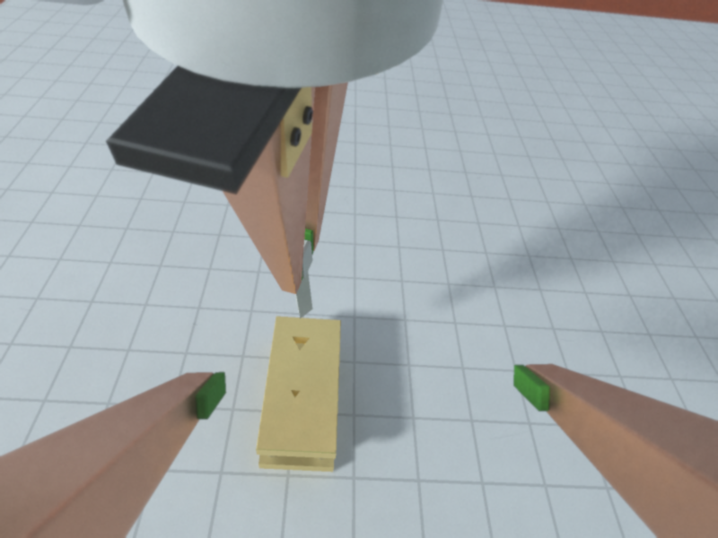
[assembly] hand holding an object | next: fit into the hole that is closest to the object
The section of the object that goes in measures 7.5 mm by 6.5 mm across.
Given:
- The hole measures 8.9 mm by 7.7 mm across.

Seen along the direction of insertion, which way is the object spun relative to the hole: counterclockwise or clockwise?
It's spun clockwise.
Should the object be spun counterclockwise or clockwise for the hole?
Counterclockwise
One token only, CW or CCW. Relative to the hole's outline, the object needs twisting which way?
CCW
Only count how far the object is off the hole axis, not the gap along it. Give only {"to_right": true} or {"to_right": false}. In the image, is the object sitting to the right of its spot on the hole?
{"to_right": true}
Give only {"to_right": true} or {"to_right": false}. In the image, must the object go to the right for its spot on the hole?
{"to_right": false}
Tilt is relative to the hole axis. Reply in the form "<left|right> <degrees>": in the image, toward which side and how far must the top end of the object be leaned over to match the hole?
right 5.7
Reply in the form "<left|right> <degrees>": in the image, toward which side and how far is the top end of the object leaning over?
left 5.7
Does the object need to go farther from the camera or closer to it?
Farther from the camera, by 1.7 mm.
